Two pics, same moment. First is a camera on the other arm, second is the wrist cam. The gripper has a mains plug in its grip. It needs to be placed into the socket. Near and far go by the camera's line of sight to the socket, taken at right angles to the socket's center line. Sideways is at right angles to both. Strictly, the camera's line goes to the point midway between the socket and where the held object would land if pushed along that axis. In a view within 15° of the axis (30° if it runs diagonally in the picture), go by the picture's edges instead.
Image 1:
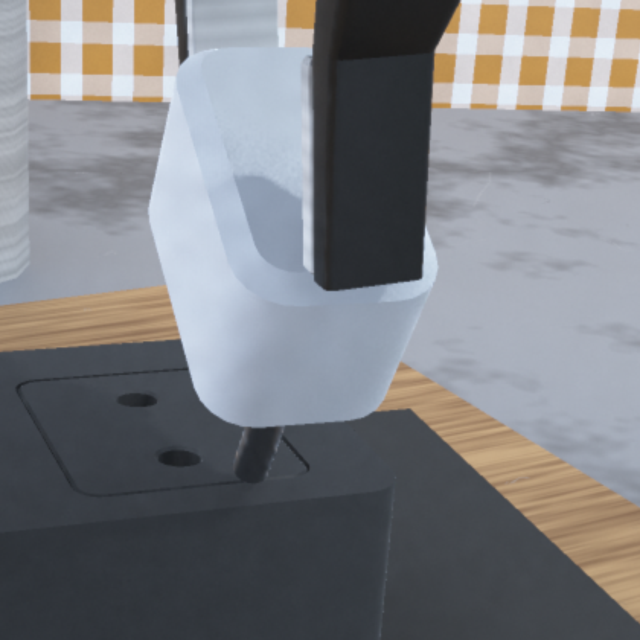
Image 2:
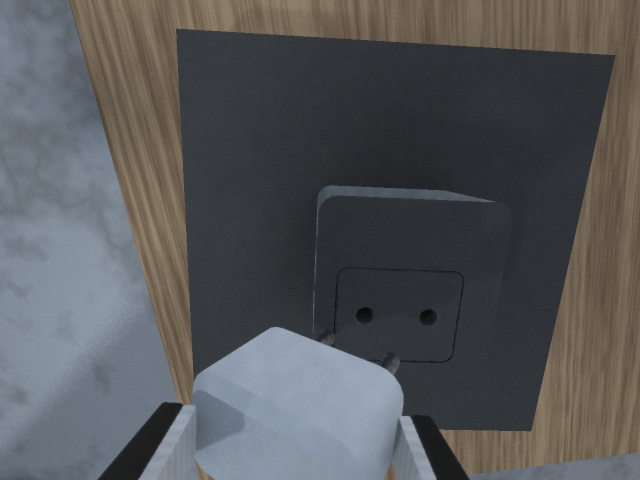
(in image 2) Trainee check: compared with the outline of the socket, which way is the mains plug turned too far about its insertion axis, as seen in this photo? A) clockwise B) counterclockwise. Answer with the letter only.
A
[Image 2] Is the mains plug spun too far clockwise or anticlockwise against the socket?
clockwise
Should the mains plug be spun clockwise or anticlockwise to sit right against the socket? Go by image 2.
anticlockwise
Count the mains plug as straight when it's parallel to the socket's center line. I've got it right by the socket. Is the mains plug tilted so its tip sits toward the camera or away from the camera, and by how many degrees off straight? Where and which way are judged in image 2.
Tip away from the camera, 14.3°
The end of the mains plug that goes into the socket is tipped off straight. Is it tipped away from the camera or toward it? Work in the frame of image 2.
away
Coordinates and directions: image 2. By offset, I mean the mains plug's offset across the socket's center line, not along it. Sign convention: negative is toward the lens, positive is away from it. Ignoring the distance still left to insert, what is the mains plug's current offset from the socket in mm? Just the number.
1
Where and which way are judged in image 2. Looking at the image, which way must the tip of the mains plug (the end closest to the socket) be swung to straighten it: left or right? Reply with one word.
left
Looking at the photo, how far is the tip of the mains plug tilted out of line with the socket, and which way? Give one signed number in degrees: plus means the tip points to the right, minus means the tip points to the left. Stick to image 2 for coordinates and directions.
27.7°
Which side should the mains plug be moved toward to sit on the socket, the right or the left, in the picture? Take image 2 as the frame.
right
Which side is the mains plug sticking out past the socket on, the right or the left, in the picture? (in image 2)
left
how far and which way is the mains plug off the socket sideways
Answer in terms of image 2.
13 mm left
